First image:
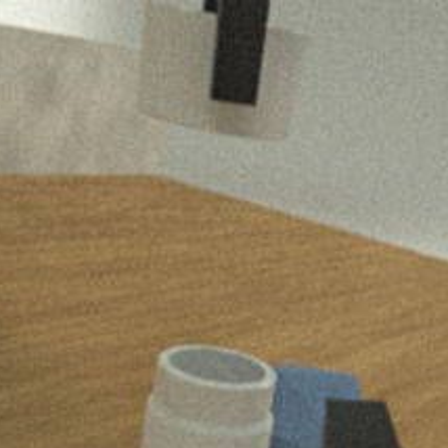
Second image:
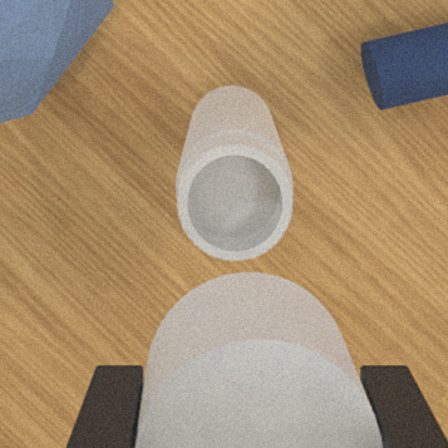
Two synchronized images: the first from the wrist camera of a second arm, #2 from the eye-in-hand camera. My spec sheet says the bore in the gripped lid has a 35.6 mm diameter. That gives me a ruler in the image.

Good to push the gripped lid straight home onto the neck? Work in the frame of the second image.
Not yet. Tilt the gripped lid's rear end 2° to the left, pivoting on its leading end. Shift the gripped lid 1.1 mm to the left and 10.6 mm toward the viewer. Then guide it straight on.
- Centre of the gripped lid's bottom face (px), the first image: (214, 122)
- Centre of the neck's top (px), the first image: (217, 365)
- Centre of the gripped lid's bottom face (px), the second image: (247, 374)
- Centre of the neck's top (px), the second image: (234, 203)
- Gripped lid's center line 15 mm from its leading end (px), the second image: (254, 430)
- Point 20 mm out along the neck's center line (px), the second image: (235, 230)
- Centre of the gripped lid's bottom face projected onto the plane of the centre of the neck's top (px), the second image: (240, 239)
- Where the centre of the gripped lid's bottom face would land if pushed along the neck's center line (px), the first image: (181, 362)
